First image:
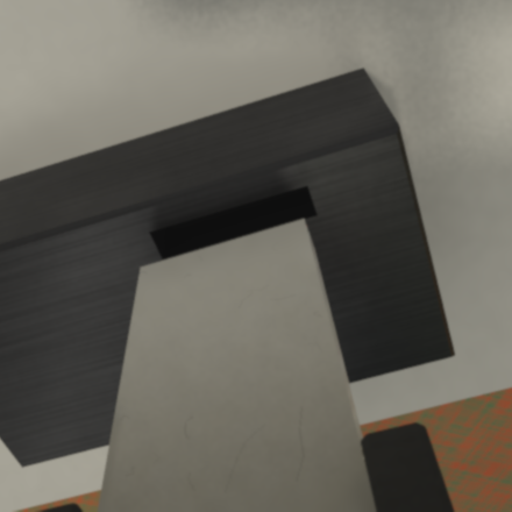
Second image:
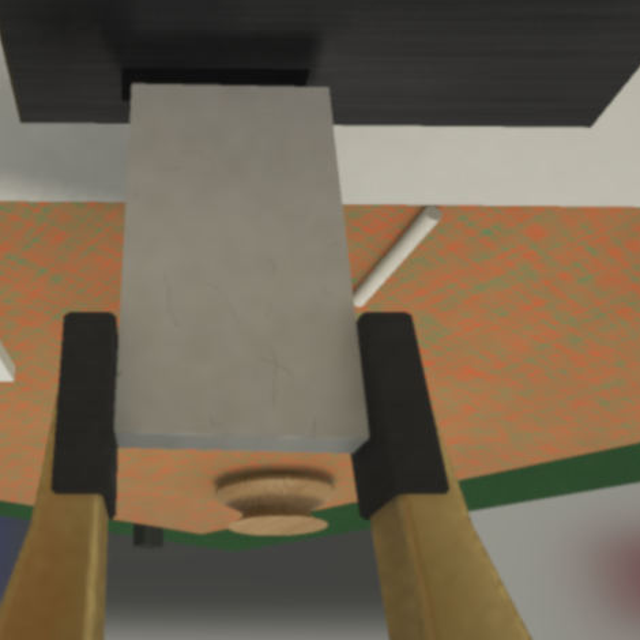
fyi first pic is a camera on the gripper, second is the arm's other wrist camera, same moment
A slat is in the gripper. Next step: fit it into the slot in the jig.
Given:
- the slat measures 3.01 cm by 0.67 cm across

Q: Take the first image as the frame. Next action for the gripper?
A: Tilt the slat's rear end 2 degrees to the far side, pivoting on its tip. Move the slat 1.3 mm right and 2.6 mm to the near side. Then slide it straight in.
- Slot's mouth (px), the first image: (233, 223)
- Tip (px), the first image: (227, 257)
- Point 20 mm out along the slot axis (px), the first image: (237, 310)
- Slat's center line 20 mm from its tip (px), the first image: (230, 351)
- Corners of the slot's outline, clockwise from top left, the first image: (148, 232), (307, 185), (317, 215), (162, 260)
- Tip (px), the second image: (227, 101)
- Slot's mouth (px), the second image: (213, 85)
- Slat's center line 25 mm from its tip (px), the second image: (231, 234)
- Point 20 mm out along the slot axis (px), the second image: (217, 180)
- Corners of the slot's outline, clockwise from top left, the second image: (119, 67), (310, 68), (301, 102), (121, 101)
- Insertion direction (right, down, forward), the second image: [0.01, -0.89, 0.45]
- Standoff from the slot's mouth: 5.7 mm
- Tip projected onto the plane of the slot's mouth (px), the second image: (226, 75)
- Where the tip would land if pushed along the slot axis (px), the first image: (226, 235)

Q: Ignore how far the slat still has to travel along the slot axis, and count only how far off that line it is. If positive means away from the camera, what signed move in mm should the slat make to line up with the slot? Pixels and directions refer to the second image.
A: +1.8 mm

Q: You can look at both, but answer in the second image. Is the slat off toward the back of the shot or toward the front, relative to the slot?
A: Toward the front

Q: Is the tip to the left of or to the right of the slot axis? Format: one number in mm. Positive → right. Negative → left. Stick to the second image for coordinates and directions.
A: +2.2

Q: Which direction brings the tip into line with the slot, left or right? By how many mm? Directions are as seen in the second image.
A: 2.2 mm left
